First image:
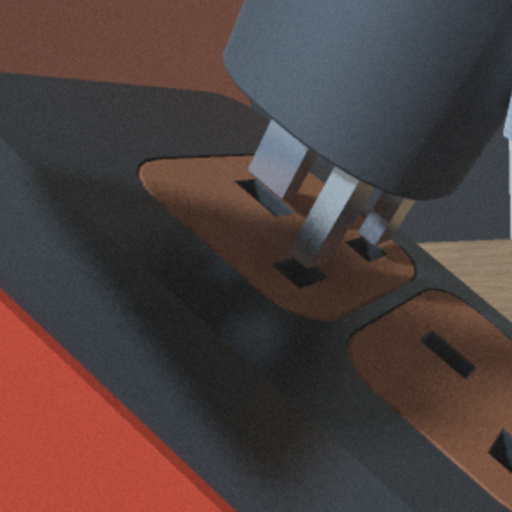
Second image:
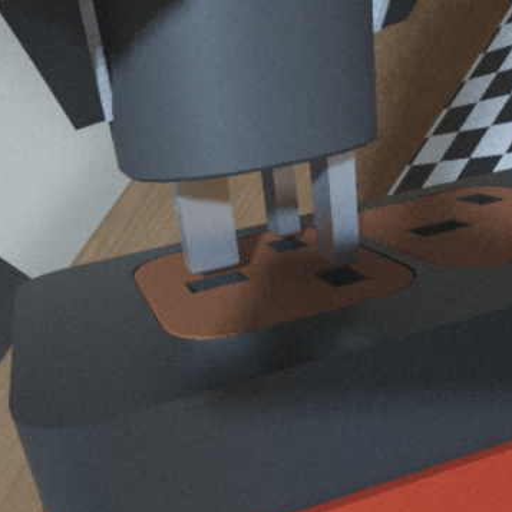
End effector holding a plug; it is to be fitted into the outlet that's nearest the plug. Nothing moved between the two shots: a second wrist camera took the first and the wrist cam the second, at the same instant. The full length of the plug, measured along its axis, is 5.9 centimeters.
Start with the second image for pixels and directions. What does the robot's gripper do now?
It's lined up and straight, so guide it straight in.
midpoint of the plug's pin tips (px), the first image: [302, 212]
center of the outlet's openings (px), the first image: [296, 224]
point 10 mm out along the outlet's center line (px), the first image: [322, 176]
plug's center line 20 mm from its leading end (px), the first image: [359, 109]
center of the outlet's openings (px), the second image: [258, 271]
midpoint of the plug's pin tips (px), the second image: [256, 257]
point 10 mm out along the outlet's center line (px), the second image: [251, 212]
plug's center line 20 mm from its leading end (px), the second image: [239, 131]
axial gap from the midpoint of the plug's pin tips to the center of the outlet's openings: 0.23 cm
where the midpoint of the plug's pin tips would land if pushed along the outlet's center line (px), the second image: [257, 271]
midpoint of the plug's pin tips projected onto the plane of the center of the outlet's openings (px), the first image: [296, 223]
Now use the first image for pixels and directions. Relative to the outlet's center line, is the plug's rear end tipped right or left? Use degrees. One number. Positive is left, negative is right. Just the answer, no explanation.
0
